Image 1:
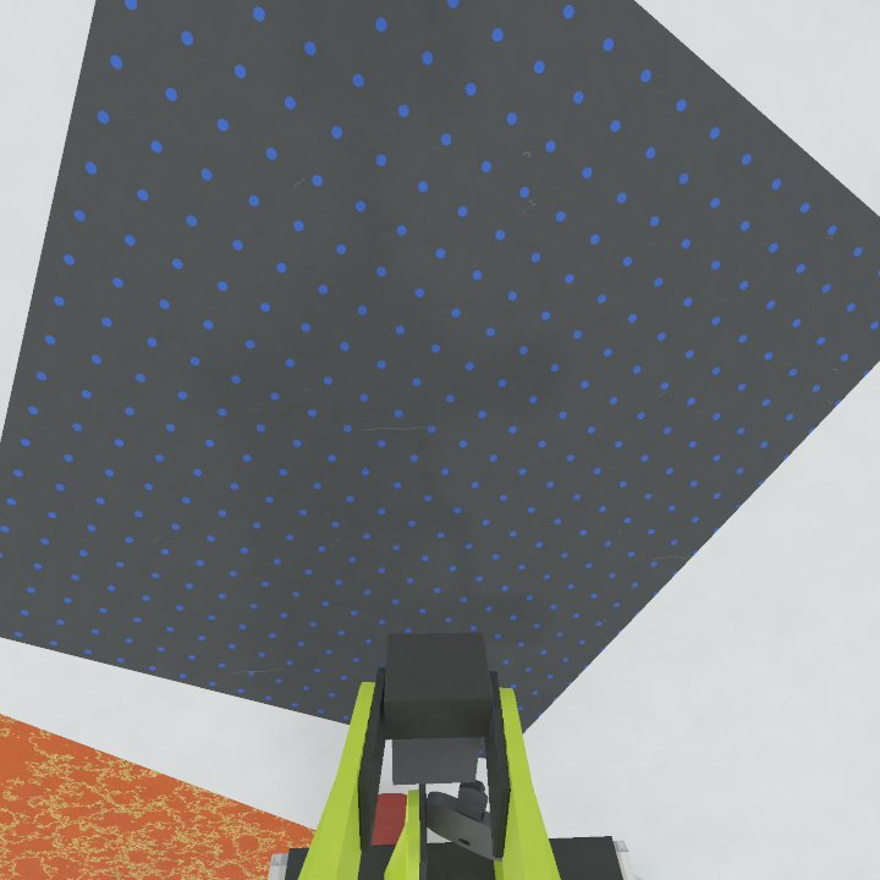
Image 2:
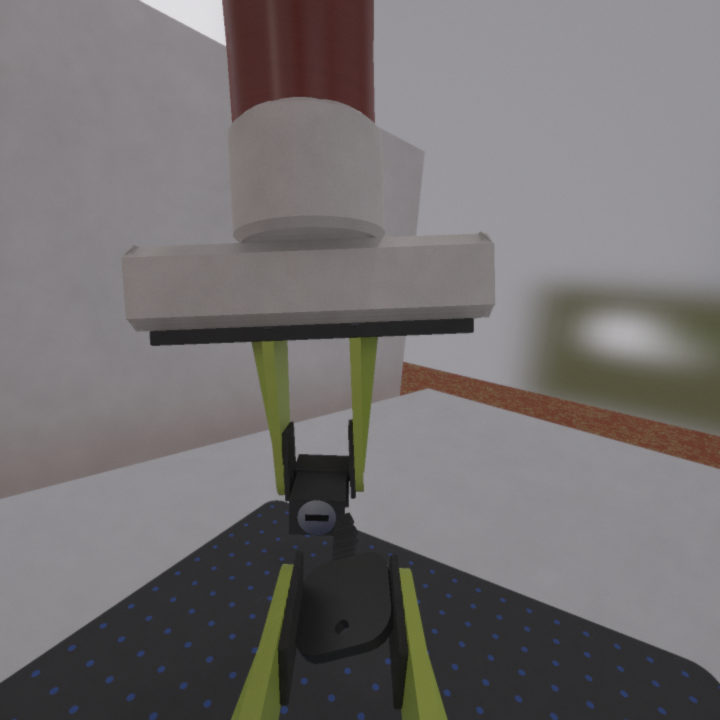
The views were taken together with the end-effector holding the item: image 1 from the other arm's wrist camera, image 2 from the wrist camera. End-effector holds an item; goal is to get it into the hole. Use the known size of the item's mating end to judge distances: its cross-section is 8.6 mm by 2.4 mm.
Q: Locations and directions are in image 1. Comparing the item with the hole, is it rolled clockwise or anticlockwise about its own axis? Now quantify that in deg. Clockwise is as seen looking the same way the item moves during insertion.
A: anticlockwise, 22 deg
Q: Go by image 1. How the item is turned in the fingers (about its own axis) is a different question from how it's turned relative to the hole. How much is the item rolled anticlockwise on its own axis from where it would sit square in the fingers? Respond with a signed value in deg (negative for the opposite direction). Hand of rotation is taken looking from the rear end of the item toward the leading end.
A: 22
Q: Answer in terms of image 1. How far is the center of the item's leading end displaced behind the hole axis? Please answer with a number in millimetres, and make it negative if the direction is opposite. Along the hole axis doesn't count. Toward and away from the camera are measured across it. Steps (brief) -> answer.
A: Image 1: leading end at (476, 785), hole at (433, 753)
Image 2: leading end at (347, 515), hole at (316, 517)
Let g be the gap along the axis, d the offset away from image 1's camera, and s the offset to the right in image 1
s ≈ 12.3 mm
In image 1 it looks 6.4 mm out along the axis: 0.49 g - 0.87 d + 0.07 s = 6.4
In image 2 it looks -2.2 mm out along the axis: 0.55 g + 0.8 d - 0.24 s = -2.2
Solving: g = 5.8 mm, d = -3.1 mm
Answer: -3.1
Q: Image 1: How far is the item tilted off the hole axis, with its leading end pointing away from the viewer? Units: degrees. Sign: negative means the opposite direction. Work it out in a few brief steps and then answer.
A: Leading end at (476, 785)
30 mm back along its center line: (468, 822)
If it were straight, that would be at (469, 841)
The difference has a component of 18.4 px away from the viewer
At about 3.93 px/mm, that's 18.4 / 3.93 = 4.7 mm
Its rear end leans asin(4.7 / 30) = 9° that way, so its leading end points toward the viewer
Answer: -9
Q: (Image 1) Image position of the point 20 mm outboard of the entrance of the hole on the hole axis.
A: (431, 794)
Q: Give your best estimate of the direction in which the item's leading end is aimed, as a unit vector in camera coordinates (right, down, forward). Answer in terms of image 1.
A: [0.03, -0.80, -0.60]
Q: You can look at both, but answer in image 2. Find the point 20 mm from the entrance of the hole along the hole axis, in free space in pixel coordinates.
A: (311, 553)
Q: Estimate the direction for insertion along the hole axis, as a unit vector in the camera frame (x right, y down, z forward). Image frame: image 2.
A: [0.00, -0.20, 0.98]
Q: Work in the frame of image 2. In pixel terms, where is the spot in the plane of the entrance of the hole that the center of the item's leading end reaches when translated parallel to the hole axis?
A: (347, 506)
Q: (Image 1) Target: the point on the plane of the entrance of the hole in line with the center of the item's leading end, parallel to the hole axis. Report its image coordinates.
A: (478, 772)
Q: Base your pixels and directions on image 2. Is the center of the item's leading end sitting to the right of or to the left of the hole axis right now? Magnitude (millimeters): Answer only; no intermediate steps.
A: right, 11.2 mm
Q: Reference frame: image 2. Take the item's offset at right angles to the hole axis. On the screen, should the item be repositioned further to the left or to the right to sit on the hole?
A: It should be repositioned further to the left.
